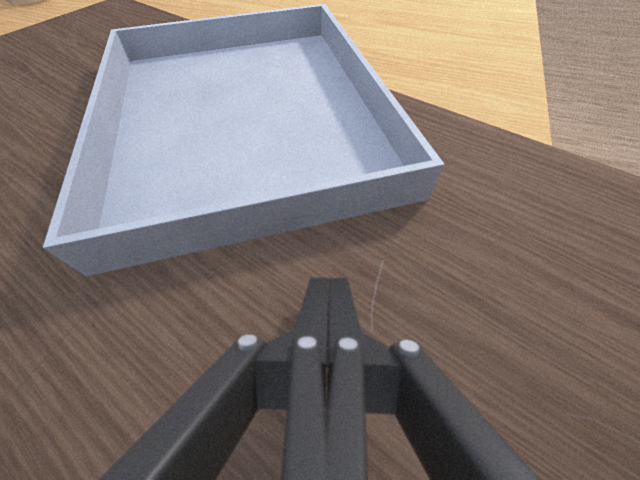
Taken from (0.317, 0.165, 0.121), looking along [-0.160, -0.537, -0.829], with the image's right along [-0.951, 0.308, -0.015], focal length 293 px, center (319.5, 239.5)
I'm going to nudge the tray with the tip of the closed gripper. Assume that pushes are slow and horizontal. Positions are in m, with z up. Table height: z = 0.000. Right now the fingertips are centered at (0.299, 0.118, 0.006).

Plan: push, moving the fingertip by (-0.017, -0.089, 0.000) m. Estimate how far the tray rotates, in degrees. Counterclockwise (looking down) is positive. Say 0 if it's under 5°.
8
